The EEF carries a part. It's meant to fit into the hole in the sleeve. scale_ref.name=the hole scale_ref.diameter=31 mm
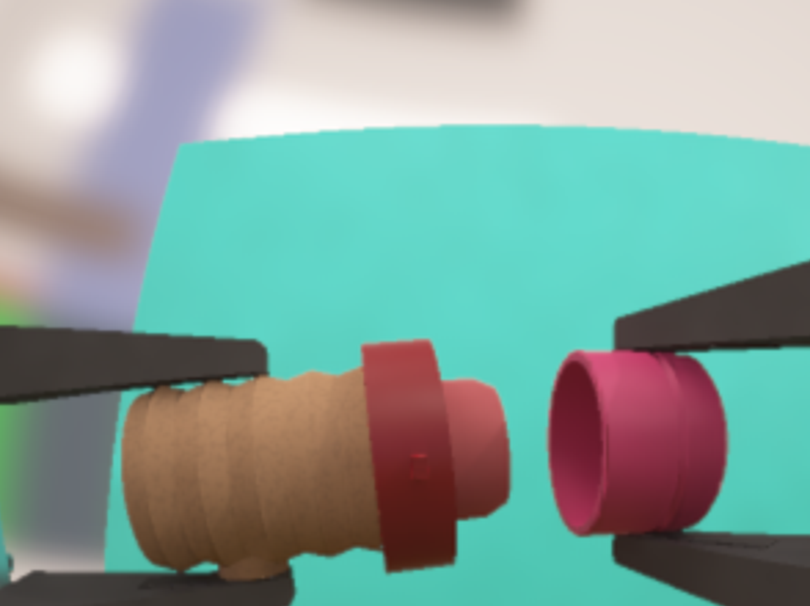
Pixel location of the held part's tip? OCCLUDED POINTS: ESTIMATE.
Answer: [496, 445]
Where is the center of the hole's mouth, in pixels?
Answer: [572, 443]
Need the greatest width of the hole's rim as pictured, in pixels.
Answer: 166
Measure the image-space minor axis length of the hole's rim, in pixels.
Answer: 53
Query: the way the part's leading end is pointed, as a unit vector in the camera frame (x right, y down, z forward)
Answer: [0.96, -0.09, 0.28]
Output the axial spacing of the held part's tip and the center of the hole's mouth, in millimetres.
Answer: 11
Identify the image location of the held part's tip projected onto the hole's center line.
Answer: [514, 444]
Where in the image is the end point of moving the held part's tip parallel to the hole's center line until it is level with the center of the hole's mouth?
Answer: [549, 444]
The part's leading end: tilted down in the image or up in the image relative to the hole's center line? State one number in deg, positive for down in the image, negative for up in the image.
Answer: -5
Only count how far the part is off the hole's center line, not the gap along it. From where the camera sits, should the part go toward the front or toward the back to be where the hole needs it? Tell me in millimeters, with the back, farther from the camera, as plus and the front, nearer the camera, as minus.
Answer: -16 mm
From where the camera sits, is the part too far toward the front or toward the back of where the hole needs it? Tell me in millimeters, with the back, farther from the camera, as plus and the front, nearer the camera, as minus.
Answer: +16 mm
